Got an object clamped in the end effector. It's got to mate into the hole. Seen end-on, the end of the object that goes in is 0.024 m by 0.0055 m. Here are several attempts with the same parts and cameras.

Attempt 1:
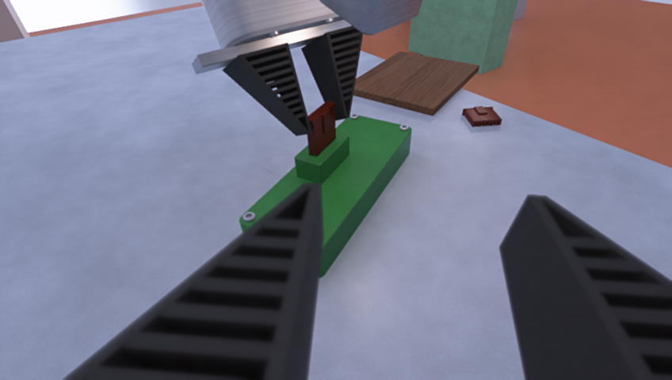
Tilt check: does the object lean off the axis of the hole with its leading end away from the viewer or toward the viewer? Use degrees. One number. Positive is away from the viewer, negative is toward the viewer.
0
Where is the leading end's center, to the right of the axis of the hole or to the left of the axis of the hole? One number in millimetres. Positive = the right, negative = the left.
+0.2
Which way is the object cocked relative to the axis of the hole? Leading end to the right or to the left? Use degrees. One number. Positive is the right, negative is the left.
0
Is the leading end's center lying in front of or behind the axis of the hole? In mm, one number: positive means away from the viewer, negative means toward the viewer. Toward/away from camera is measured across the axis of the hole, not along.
+0.1
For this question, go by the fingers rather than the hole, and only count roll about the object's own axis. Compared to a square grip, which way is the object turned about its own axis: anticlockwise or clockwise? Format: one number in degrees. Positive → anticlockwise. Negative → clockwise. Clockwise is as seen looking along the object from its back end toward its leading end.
+24
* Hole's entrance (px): (322, 145)
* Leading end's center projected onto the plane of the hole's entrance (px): (323, 145)
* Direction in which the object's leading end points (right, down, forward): [0.04, 0.77, 0.63]

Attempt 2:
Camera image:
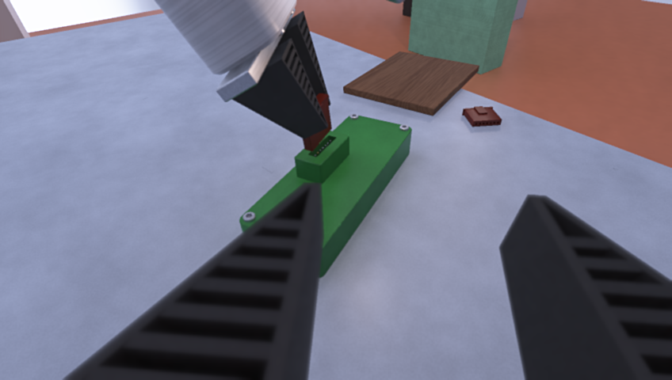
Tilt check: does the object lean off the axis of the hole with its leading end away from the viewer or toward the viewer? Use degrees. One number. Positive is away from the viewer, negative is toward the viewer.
+5
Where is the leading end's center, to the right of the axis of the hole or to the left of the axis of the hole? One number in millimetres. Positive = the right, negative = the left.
-2.1
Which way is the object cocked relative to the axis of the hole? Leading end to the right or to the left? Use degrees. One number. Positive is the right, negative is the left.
+4
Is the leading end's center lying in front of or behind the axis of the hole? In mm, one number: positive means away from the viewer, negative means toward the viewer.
-2.9
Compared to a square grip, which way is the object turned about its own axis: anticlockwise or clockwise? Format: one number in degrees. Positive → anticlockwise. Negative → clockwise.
-26
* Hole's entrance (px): (322, 145)
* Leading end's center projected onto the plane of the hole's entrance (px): (319, 148)
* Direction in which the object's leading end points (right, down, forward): [0.10, 0.71, 0.70]

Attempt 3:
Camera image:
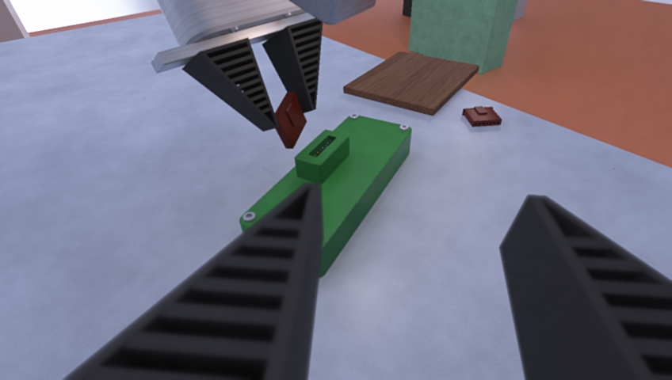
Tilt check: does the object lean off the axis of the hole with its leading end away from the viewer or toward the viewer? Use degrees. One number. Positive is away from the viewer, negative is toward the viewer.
+11
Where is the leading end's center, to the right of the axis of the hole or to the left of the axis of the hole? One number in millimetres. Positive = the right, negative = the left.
-15.3
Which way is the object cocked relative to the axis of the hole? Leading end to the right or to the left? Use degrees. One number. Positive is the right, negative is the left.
+14
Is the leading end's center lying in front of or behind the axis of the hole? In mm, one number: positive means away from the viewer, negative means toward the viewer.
+9.4
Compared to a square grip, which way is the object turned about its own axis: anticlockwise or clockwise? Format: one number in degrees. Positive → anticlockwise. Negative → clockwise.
+24
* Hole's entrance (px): (322, 145)
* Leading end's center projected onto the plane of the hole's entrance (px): (297, 140)
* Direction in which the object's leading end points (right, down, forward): [0.26, 0.59, 0.76]

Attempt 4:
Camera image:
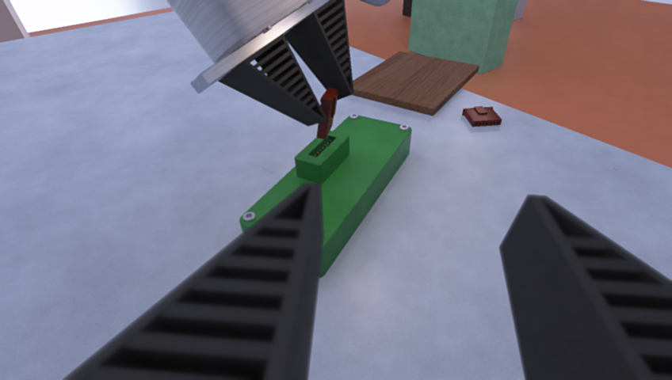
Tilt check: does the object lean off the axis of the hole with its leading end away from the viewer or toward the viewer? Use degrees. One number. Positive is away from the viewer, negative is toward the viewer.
-8
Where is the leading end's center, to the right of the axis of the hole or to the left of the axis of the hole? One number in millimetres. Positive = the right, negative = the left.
+1.8
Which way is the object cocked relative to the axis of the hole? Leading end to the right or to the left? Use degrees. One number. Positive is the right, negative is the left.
-11
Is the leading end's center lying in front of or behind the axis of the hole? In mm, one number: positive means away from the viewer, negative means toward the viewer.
-1.1
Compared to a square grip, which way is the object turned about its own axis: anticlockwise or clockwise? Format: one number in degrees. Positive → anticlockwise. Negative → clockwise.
+26
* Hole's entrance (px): (322, 145)
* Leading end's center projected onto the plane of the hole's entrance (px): (325, 146)
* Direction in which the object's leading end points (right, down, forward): [-0.14, 0.85, 0.50]

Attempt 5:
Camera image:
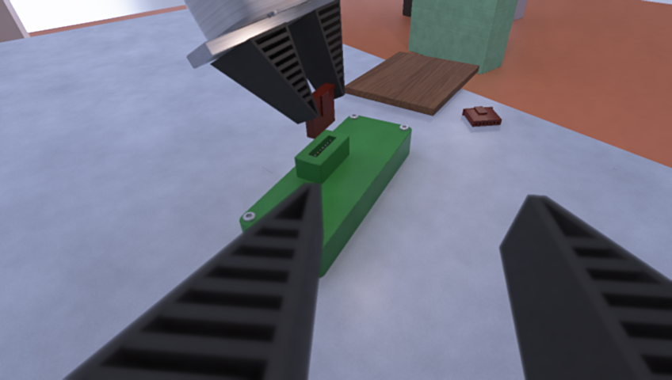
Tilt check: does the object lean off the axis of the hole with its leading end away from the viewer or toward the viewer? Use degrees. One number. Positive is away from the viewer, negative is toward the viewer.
0
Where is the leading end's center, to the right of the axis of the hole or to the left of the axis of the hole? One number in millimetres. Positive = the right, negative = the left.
0.0
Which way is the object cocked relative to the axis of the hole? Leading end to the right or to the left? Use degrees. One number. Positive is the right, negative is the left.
0
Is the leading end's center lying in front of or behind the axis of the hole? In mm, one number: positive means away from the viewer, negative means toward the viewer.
0.0
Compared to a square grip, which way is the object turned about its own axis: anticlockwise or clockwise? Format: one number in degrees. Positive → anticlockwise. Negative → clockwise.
0
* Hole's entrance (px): (322, 145)
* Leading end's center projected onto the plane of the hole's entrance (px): (322, 145)
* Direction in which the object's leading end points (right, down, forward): [0.04, 0.77, 0.63]
